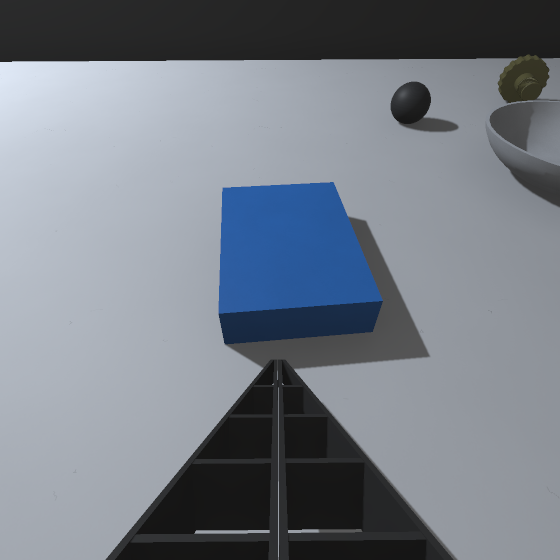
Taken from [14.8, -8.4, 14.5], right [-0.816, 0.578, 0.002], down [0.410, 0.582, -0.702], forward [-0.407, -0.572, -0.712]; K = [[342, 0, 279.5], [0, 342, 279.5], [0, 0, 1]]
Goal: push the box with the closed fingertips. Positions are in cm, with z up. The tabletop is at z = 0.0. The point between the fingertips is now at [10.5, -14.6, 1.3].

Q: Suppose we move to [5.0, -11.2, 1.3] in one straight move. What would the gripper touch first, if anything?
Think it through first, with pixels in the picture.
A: Path of the gripper's tip: [277, 370] to [426, 362]
Height above the table: 1.3 cm to 1.3 cm
Nothing is in the way.
Answer: Nothing

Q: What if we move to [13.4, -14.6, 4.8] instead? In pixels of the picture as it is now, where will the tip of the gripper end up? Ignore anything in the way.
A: [204, 361]

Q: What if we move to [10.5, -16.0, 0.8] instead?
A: [260, 353]

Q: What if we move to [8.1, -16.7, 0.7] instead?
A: [292, 321]

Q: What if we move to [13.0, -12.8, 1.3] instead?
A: [251, 439]
